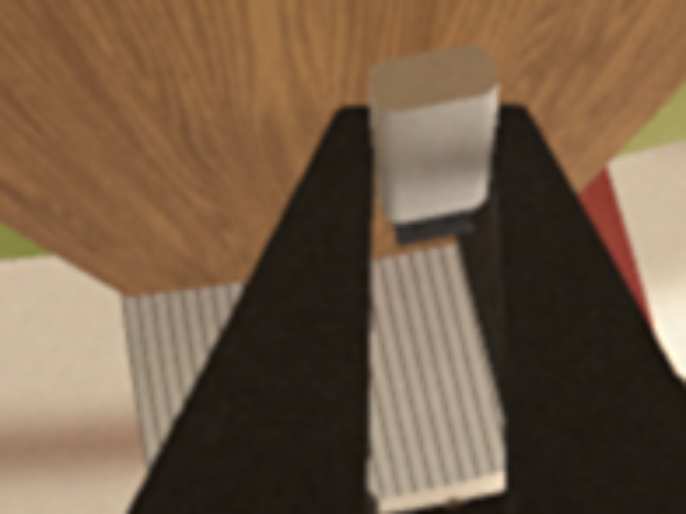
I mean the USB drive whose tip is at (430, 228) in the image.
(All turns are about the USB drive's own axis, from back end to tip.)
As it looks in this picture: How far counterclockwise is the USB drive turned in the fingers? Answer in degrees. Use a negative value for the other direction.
12
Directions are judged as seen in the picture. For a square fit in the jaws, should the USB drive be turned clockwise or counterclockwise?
Clockwise
